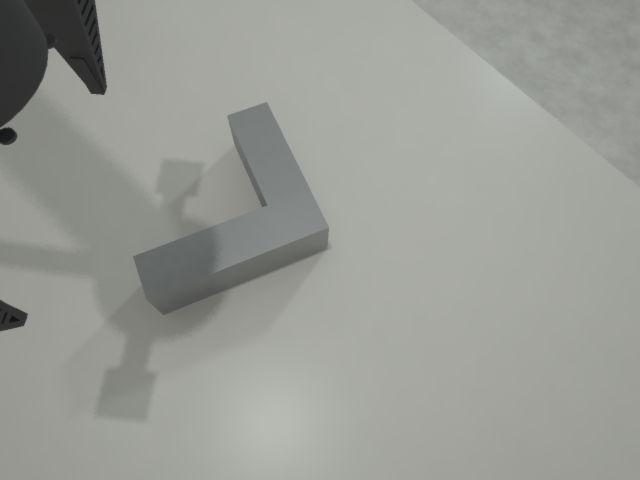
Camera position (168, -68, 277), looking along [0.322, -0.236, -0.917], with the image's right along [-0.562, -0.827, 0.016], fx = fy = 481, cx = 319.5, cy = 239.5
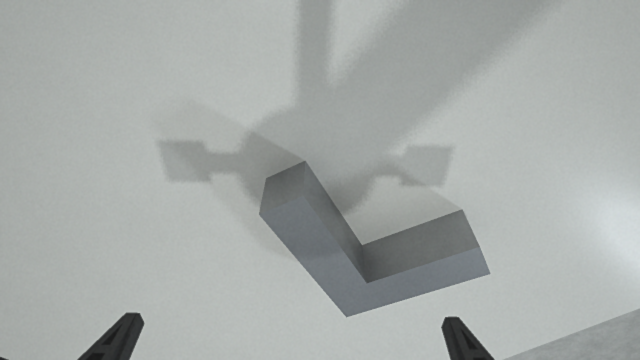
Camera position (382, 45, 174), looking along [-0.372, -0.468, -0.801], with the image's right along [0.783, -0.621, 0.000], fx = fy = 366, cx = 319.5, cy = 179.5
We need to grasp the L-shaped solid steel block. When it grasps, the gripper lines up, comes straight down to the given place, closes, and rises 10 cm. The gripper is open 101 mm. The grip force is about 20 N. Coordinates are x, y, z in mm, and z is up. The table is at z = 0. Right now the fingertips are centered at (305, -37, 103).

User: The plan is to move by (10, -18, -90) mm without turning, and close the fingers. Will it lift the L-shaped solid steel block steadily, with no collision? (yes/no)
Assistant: no

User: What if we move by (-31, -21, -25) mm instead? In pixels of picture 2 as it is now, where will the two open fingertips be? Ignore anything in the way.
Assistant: (161, 313) and (386, 316)

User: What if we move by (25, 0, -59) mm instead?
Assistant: (229, 176) and (458, 180)

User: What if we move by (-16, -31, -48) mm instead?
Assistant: (214, 271) and (417, 274)

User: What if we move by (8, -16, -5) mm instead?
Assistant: (198, 318) and (479, 321)

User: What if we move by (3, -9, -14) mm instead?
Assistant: (183, 292) and (451, 296)

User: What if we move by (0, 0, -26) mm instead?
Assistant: (168, 257) and (424, 261)

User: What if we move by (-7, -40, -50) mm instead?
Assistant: (239, 269) and (440, 272)
